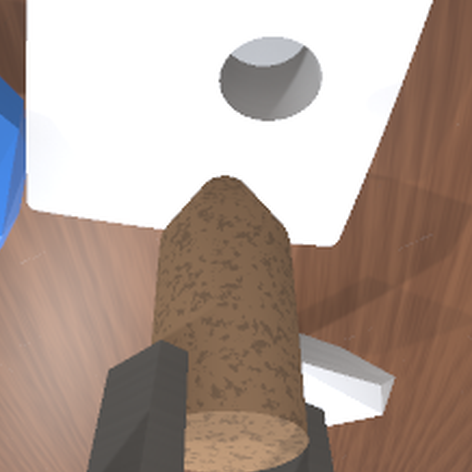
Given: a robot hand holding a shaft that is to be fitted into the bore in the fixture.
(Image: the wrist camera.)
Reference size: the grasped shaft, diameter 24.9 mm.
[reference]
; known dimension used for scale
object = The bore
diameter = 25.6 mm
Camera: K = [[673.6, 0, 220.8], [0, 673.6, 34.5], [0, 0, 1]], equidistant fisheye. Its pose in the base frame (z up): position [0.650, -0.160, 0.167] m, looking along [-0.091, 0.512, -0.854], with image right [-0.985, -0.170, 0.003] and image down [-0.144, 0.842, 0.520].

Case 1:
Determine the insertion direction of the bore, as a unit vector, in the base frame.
[0.00, 0.00, -1.00]
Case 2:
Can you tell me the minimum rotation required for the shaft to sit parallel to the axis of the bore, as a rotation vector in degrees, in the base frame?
[0, 0, 0]
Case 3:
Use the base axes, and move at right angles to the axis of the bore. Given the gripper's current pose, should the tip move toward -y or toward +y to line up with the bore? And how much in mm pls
-y, 5.5 mm
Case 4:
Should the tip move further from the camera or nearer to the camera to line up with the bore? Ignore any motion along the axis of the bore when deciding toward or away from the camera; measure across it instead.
Nearer
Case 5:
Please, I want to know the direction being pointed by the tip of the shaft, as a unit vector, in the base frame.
[0.00, 0.00, -1.00]
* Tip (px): (224, 192)
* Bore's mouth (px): (270, 80)
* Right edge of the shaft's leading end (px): (248, 191)
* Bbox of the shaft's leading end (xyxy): [201, 175, 248, 208]
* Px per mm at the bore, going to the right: 4.1
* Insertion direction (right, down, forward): [0.00, -0.52, 0.85]
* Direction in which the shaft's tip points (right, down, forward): [0.00, -0.52, 0.85]
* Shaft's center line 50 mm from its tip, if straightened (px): (226, 409)
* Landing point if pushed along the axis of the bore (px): (223, 92)
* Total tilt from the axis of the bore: 0.2°
